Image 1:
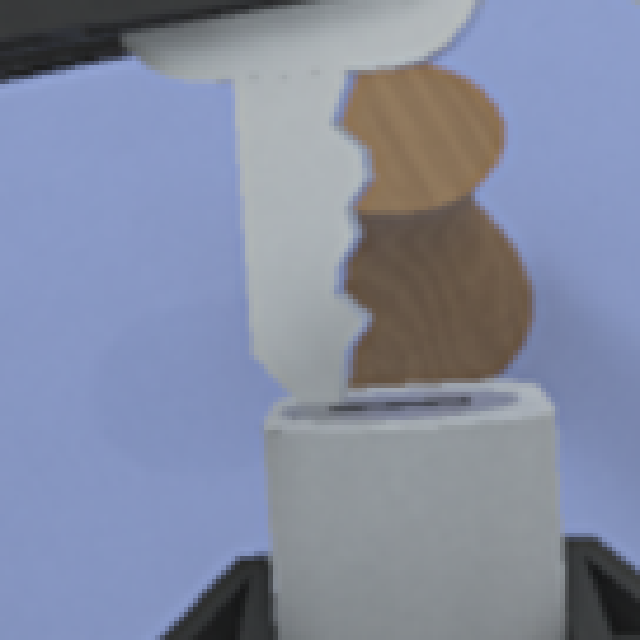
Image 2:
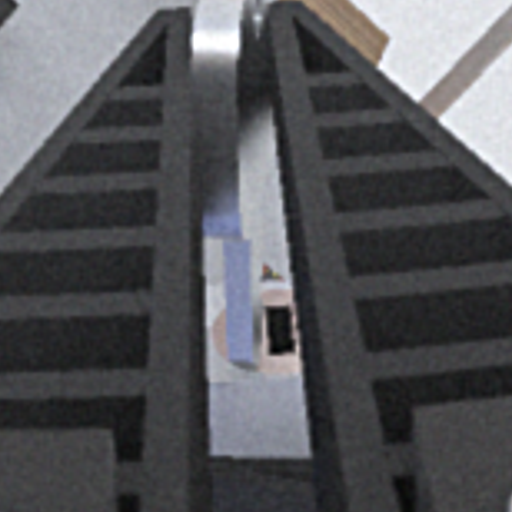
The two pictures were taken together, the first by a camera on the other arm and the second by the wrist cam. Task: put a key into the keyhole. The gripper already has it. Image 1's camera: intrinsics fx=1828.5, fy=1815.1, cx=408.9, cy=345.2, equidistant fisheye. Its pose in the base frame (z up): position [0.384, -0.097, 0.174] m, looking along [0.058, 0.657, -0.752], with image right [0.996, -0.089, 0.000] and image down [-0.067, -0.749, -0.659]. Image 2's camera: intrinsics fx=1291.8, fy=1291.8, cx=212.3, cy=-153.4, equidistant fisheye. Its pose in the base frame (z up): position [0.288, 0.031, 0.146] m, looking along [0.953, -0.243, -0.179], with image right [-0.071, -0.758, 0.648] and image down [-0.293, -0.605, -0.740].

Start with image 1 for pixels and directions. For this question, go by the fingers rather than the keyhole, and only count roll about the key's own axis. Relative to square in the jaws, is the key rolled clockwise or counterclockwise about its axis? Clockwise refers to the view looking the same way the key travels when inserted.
Clockwise
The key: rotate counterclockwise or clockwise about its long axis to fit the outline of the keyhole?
Counterclockwise
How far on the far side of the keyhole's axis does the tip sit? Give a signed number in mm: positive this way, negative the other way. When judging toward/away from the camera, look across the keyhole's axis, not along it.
3.5
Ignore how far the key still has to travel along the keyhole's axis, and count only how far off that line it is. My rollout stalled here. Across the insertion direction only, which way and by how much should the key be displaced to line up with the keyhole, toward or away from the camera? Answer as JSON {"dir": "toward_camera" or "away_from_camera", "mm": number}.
{"dir": "toward_camera", "mm": 3.5}
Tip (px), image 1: x=324, y=400
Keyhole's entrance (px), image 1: x=399, y=405
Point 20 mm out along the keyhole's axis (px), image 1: x=377, y=55
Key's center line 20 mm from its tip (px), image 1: x=301, y=61
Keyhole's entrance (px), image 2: x=280, y=330
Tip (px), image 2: x=247, y=359
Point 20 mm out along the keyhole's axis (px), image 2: x=272, y=159
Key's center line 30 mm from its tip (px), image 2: x=239, y=86
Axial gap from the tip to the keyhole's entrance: 0.2 mm
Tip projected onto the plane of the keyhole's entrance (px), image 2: x=247, y=360
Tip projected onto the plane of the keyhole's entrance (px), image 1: x=324, y=403
